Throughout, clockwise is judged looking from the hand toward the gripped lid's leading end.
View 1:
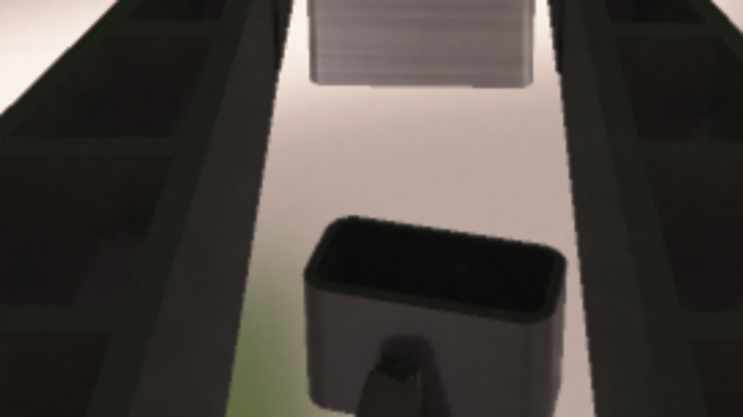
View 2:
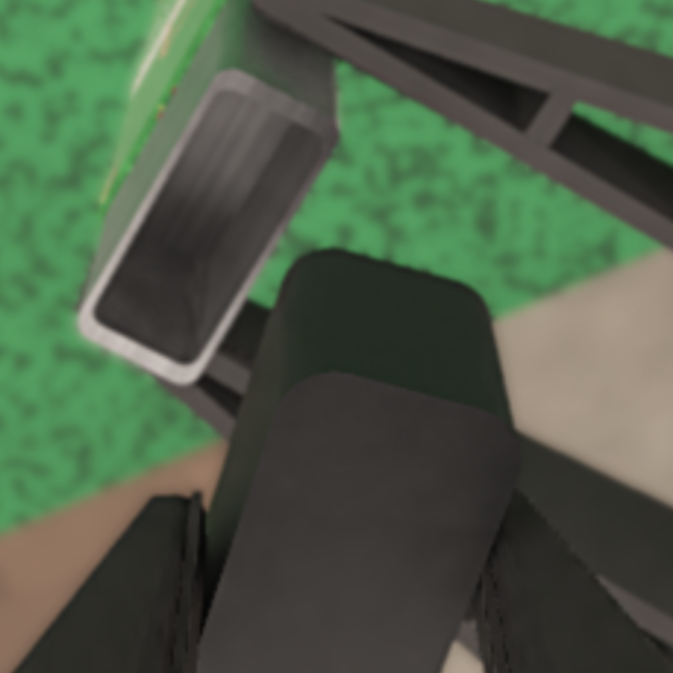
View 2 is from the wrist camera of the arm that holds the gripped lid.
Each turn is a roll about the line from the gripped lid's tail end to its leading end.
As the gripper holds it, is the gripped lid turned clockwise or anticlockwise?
Clockwise
